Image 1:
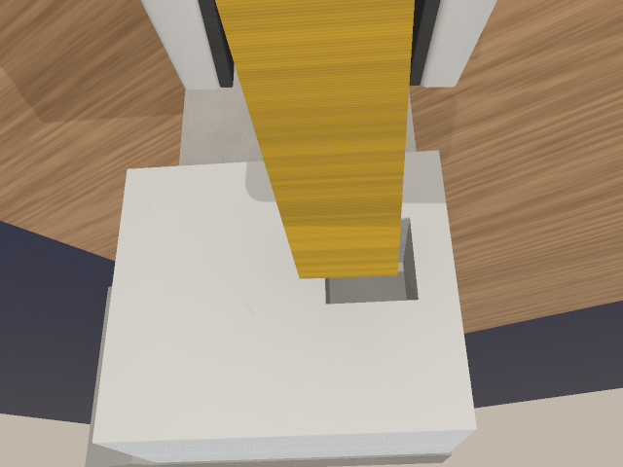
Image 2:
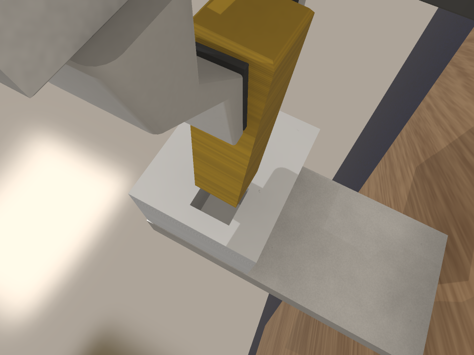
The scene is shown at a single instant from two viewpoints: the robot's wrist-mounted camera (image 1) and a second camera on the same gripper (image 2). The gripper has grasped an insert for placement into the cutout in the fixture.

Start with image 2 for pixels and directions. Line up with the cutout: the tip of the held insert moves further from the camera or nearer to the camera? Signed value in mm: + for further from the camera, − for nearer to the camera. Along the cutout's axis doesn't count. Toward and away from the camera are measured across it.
-4

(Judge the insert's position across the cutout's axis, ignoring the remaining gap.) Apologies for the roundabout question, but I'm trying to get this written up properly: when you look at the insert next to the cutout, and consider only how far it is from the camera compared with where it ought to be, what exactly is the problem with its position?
It's too far from the camera

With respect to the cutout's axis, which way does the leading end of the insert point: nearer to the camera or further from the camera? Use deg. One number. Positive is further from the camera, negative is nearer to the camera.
-1

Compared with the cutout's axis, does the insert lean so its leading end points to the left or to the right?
left

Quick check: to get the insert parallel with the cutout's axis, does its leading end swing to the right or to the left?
right

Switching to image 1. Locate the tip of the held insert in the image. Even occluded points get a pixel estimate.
(347,236)

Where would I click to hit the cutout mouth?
(369,259)

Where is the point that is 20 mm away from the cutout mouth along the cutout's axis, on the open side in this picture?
(369,221)

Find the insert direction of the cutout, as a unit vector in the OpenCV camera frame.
[0.07, 0.44, 0.90]

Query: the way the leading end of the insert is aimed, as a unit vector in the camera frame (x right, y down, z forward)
[0.10, 0.46, 0.88]

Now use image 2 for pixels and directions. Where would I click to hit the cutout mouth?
(220,196)

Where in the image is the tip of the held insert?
(226,179)

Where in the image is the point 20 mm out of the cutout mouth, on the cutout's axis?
(220,180)

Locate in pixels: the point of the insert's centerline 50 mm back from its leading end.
(237,110)

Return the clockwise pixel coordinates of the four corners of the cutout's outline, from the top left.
(211,170), (249,188), (229,225), (189,204)

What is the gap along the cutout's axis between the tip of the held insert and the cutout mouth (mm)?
12 mm

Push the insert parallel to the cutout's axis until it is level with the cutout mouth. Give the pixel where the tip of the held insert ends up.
(225,189)

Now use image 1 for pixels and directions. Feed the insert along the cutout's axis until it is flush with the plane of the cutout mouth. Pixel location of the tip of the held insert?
(348,257)

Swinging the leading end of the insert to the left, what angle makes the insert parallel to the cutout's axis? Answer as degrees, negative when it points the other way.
1
